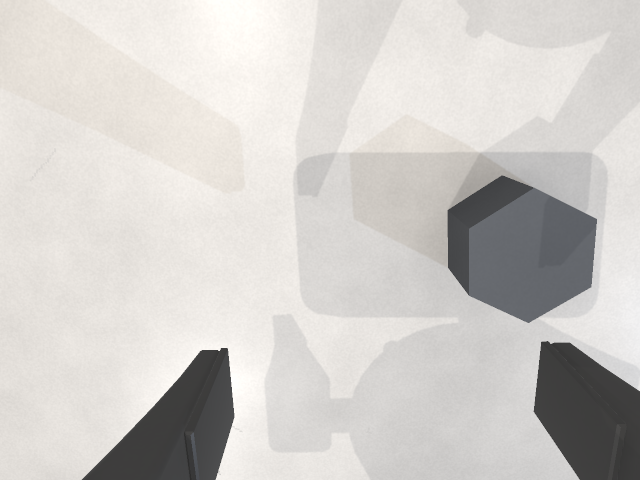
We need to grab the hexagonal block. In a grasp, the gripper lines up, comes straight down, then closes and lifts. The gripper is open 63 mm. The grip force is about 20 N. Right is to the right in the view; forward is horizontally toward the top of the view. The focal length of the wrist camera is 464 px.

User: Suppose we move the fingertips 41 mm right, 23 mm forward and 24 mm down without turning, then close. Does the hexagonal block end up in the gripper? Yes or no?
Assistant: No
